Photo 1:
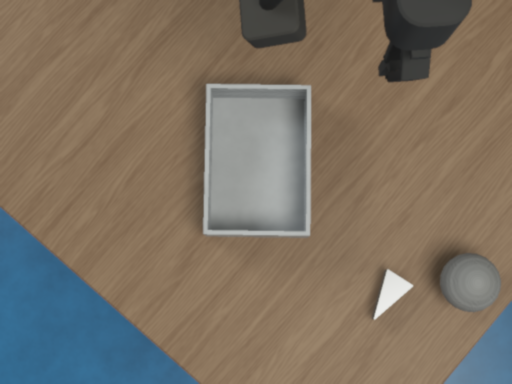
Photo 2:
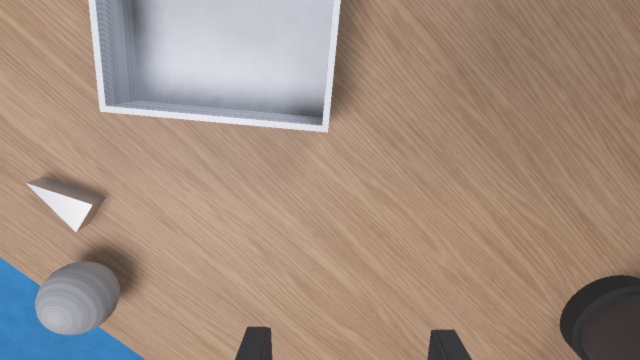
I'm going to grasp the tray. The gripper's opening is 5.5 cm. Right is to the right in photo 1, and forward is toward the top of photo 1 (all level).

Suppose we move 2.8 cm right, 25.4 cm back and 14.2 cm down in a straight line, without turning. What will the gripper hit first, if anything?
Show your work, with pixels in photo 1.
Path of the gripper's tip: (384, 33) to (395, 330)
Height above the table: 17.5 cm to 3.3 cm
Nothing is in the way.
Answer: Nothing
